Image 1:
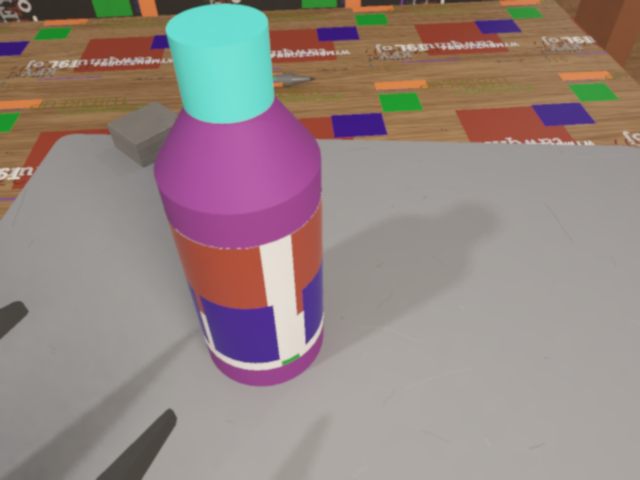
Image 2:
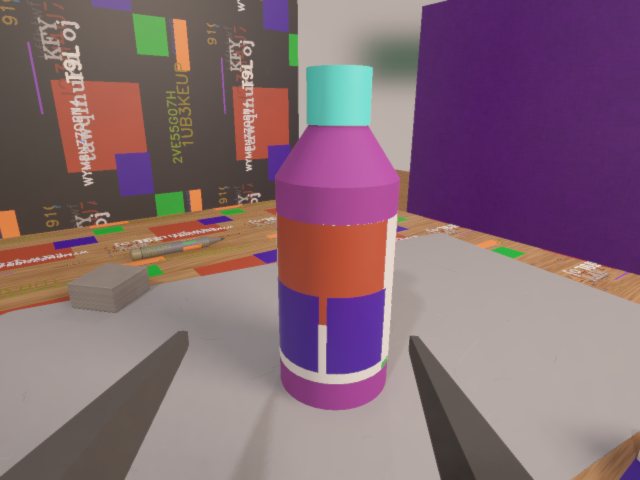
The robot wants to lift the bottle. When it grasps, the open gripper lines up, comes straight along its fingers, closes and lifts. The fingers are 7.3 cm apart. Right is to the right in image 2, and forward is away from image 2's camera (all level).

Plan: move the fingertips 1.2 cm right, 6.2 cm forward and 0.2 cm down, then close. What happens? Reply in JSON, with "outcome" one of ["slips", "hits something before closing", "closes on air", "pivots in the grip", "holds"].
{"outcome": "holds"}
